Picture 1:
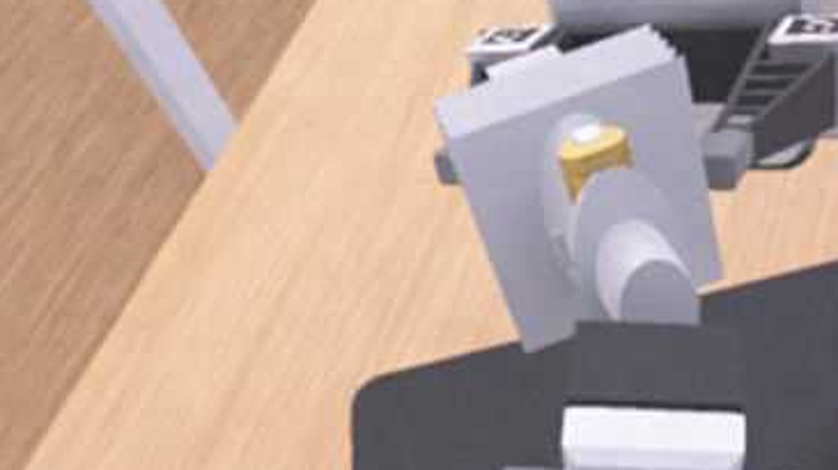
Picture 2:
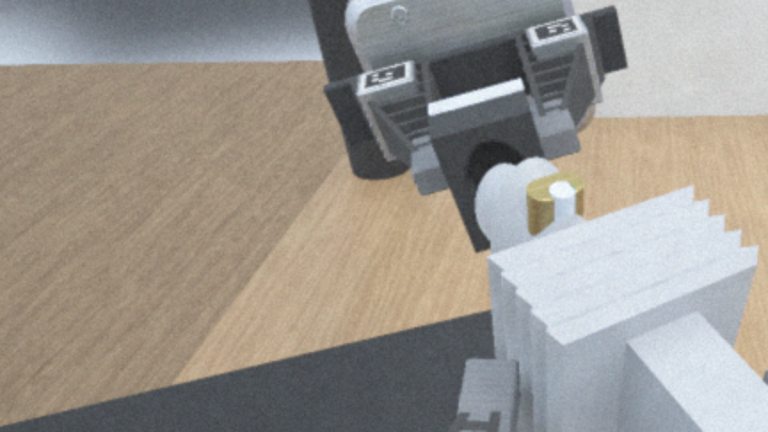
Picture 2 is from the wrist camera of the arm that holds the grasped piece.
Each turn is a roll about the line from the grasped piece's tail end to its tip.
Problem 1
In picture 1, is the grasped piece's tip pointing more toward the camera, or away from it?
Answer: toward

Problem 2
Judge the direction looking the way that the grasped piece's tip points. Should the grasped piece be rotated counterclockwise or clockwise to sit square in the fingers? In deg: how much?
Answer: 5 degrees counterclockwise
